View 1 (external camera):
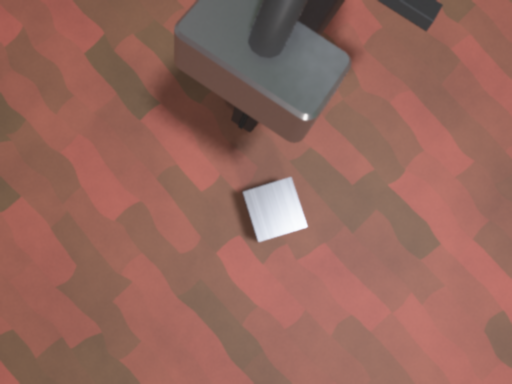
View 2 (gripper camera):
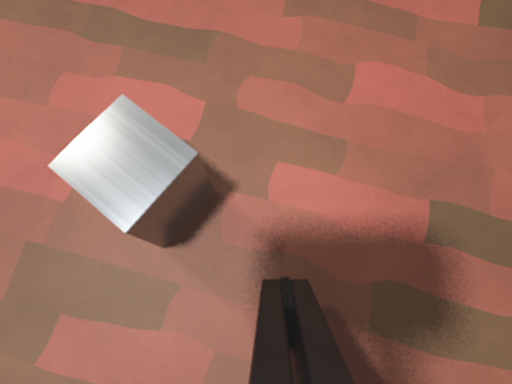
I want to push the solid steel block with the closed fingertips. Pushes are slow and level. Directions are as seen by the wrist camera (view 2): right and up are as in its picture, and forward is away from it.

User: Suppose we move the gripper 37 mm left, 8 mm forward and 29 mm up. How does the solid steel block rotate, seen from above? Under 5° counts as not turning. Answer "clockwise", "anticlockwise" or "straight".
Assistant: straight

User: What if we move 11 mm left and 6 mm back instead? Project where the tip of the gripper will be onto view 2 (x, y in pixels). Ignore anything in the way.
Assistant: (249, 303)

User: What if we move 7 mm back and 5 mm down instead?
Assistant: (285, 319)
